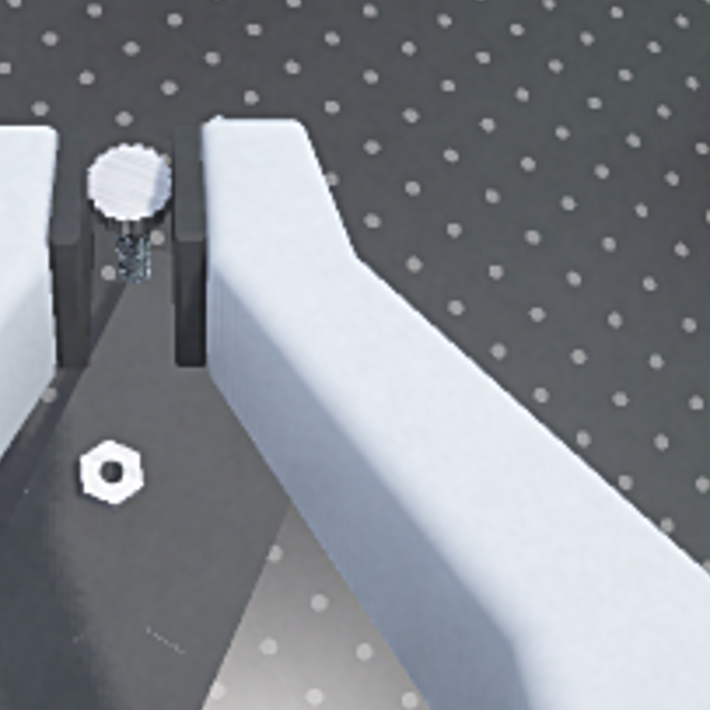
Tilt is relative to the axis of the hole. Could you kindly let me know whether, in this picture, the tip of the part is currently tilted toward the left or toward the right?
The tip is tilted toward the right.

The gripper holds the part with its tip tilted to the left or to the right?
The tip is tilted to the right.

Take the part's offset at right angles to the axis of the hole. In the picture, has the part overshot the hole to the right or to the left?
It has overshot to the left.
